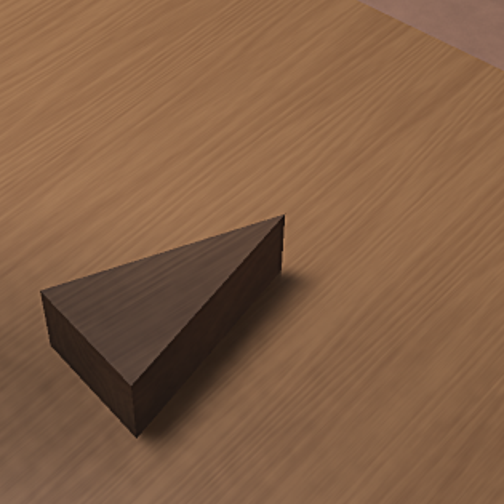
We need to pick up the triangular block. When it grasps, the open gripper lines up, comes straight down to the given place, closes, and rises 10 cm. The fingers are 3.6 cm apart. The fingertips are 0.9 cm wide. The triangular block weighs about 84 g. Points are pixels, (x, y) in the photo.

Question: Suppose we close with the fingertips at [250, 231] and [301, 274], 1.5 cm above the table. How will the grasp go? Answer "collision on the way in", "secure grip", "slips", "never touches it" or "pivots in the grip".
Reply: secure grip
